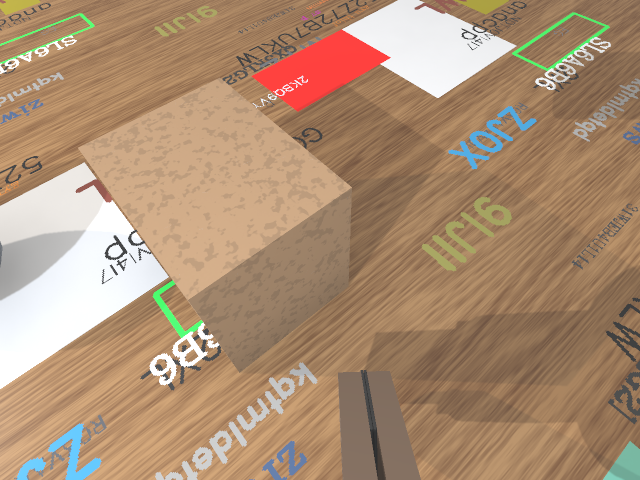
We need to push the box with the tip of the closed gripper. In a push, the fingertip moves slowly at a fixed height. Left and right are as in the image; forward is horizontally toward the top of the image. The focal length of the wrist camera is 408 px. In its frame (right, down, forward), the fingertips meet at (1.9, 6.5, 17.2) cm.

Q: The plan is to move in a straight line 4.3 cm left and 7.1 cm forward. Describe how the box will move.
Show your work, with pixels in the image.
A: The push goes from (364, 393) to (273, 252).
In the image, it goes mostly up.
The center of mass is at (229, 225). Projected to the push's height, it's at (240, 253).
The push's line passes right of the center of mass.
Pushing up, right of the center of mass, turns it counterclockwise.
Answer: It slides, and turns counterclockwise by about 15° (seen from above).

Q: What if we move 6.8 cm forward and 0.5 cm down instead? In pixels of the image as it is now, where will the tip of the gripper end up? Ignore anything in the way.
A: (355, 261)

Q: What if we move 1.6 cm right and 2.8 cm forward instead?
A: (395, 330)

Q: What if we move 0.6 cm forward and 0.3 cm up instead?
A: (363, 376)

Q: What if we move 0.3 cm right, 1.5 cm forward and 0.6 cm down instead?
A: (369, 362)

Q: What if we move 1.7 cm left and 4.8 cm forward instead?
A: (322, 291)
